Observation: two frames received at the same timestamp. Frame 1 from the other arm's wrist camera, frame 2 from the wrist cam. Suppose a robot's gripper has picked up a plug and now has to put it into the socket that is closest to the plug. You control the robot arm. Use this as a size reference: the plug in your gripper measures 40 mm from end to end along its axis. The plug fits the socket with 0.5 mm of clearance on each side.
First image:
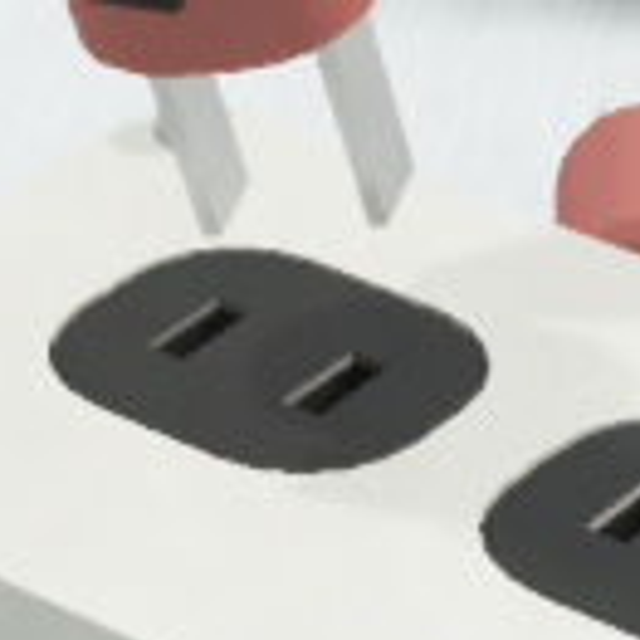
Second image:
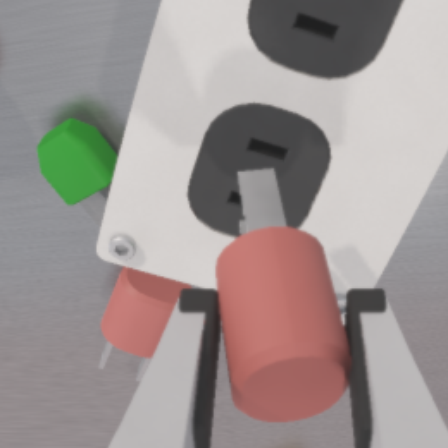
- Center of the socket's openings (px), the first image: [267, 355]
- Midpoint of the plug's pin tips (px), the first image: [309, 207]
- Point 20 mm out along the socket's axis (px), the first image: [266, 99]
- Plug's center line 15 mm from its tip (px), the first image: [249, 21]
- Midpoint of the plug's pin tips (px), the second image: [255, 196]
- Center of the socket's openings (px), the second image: [257, 177]
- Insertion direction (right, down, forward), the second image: [0.00, -0.57, 0.82]
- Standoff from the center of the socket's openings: 12.4 mm
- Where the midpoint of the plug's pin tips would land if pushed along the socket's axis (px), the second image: [257, 163]
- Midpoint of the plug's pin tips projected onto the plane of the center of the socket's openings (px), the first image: [308, 363]
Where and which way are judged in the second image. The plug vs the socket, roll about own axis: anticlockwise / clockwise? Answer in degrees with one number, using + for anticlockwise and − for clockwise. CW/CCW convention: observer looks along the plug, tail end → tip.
+19
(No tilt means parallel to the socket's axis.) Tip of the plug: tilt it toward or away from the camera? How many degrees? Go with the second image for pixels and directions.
Away, 13°
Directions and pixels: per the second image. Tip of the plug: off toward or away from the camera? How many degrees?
Toward, 13°
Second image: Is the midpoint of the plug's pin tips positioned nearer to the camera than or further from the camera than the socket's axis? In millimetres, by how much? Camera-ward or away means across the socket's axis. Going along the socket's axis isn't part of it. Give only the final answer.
Nearer, 3.2 mm
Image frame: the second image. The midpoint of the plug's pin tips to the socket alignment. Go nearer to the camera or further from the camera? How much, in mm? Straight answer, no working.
Further, 3.2 mm
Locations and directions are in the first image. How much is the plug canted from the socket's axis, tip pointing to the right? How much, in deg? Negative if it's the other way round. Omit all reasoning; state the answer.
+16
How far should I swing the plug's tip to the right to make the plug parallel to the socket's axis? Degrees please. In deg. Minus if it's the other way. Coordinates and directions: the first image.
-16
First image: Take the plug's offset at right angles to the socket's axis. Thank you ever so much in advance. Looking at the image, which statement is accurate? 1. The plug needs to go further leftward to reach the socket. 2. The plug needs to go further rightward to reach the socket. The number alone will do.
1
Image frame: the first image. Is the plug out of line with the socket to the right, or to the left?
right
